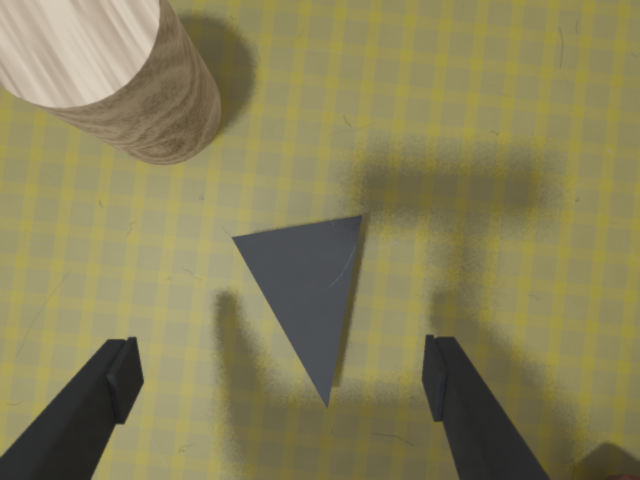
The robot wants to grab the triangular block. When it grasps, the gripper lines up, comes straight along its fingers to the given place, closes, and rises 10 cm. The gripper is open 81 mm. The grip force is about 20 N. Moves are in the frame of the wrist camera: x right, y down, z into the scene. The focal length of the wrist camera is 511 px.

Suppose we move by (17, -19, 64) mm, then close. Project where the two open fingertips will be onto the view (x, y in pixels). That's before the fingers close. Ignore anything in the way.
(236, 277) and (432, 276)

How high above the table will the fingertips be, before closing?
18 mm

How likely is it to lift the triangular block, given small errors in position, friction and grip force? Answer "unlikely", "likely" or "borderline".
likely

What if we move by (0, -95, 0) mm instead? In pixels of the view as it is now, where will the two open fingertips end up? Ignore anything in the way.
(141, 28) and (423, 27)

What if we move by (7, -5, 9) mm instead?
(174, 334) and (440, 332)

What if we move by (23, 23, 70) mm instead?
(254, 375) and (444, 373)
